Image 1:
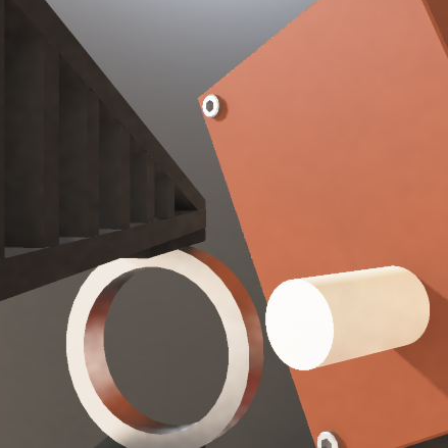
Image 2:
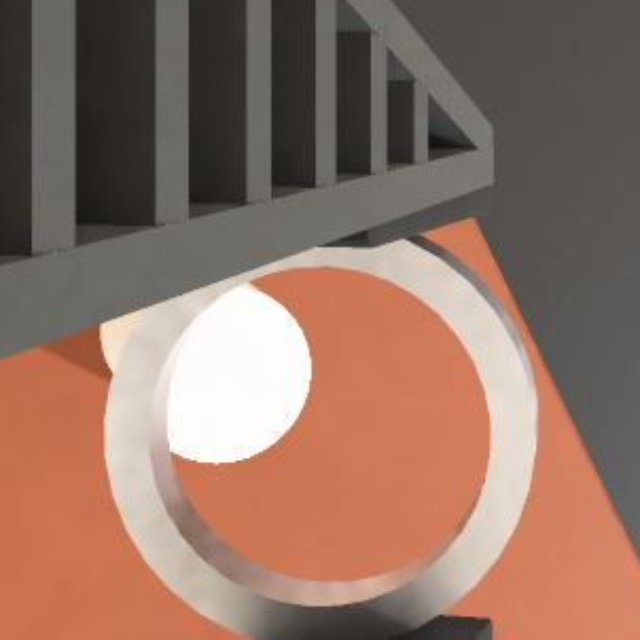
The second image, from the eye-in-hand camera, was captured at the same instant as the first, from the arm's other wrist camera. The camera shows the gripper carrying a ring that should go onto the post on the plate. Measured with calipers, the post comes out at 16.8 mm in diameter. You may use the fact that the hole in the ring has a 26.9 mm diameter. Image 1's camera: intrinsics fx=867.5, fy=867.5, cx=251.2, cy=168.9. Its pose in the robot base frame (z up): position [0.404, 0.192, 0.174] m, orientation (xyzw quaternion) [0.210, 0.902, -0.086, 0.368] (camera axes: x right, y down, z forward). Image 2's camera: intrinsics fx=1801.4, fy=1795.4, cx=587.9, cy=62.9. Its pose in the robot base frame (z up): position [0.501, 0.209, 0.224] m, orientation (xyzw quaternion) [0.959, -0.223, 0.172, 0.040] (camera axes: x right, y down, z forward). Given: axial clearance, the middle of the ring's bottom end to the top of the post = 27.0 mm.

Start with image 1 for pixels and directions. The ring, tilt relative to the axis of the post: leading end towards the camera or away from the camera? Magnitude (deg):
21 deg away
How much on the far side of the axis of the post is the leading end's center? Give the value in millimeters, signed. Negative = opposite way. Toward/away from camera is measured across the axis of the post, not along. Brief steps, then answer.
Image 1: leading end at (171, 344), post at (298, 324)
Image 2: leading end at (331, 419), post at (222, 374)
Let g be the gap along the axis, d the offset away from image 1's camera, and s the offset downward in image 1
s ≈ -0.8 mm
In image 1 it looks 21.5 mm out along the axis: 0.67 g + 0.74 d = 21.5
In image 2 it looks 3.7 mm across the axis (right is positive): 0.89 d + 0.46 s = 3.7
Solving: g = 27.0 mm, d = 4.6 mm
=> 4.6
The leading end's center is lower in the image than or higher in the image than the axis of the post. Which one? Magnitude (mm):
0.8 mm higher
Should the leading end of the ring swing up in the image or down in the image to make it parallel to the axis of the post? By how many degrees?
4 deg down
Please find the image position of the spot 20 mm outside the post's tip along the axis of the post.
(220, 339)
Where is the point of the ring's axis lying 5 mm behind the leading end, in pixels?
(156, 349)
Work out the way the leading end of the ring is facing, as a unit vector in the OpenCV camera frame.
[0.40, 0.02, 0.92]
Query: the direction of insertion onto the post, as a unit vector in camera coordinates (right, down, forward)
[0.70, 0.00, 0.71]
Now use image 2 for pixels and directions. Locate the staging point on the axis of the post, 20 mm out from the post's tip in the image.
(260, 412)
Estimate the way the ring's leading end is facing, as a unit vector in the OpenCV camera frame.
[0.01, -0.02, 1.00]
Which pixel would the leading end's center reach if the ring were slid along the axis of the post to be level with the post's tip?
(271, 367)
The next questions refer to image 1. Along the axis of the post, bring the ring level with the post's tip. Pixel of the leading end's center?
(280, 323)
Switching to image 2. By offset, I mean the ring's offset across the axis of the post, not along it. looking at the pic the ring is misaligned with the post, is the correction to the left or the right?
to the left
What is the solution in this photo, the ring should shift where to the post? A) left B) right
A
